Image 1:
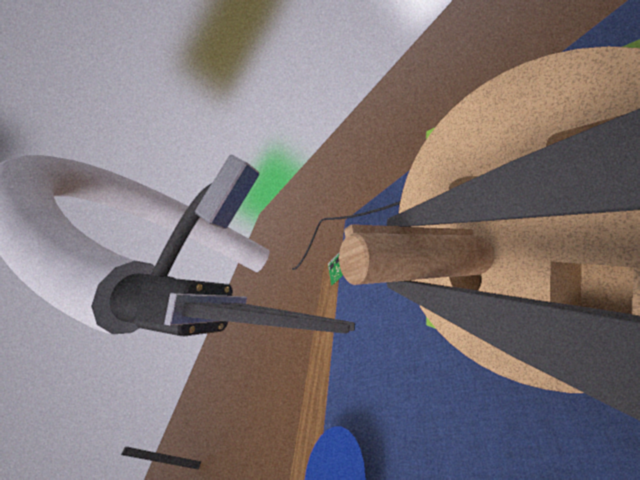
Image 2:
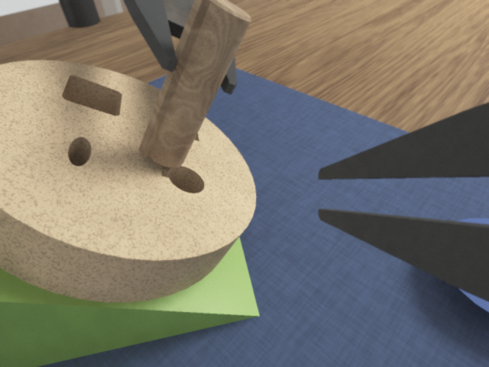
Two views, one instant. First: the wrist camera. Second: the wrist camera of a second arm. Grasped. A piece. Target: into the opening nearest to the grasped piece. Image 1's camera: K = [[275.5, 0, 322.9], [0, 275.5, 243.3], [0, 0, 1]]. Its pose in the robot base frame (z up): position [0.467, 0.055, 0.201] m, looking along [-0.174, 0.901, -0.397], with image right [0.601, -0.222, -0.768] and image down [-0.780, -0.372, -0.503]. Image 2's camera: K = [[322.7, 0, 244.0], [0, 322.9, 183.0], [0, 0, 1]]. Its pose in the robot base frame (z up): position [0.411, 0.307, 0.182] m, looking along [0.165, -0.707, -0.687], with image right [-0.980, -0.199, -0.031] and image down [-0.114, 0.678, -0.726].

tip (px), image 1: x=475, y=255
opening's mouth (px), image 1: x=464, y=276
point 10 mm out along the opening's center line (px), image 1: x=453, y=278
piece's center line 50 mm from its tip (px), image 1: x=411, y=257
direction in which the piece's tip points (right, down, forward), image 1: [0.89, 0.00, 0.46]
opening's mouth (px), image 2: x=186, y=179
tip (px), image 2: x=164, y=156
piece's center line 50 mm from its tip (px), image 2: x=198, y=77
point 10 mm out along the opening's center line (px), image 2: x=193, y=166
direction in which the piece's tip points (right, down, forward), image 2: [-0.46, 0.72, 0.51]
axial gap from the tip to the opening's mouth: 4.0 mm
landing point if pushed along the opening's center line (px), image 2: x=162, y=161
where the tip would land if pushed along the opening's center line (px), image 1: x=480, y=254
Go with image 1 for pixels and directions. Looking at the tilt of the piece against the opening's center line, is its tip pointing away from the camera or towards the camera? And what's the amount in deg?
away, 1 degree
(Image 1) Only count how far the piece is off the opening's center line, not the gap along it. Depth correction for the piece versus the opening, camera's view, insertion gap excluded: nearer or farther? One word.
farther
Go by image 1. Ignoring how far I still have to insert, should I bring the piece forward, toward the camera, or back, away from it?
I should bring it back.
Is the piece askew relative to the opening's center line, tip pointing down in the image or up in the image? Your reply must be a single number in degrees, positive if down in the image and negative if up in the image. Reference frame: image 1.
1
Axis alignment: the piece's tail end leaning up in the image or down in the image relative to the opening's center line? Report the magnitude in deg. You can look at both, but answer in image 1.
up, 1 degree
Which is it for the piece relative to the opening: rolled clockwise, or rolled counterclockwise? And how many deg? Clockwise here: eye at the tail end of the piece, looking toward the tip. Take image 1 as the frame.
counterclockwise, 18 degrees
